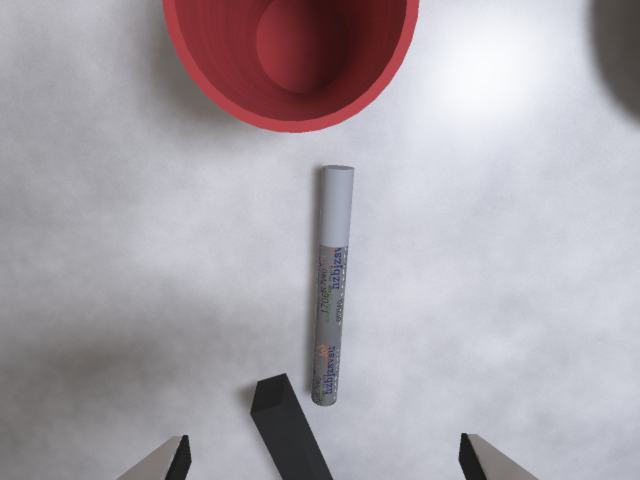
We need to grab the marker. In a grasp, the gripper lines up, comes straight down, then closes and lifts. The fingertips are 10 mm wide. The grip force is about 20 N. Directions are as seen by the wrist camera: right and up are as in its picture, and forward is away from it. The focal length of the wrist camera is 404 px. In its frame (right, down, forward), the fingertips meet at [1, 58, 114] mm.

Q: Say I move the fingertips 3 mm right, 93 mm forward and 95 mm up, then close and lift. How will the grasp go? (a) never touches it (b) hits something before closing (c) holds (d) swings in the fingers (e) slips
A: c
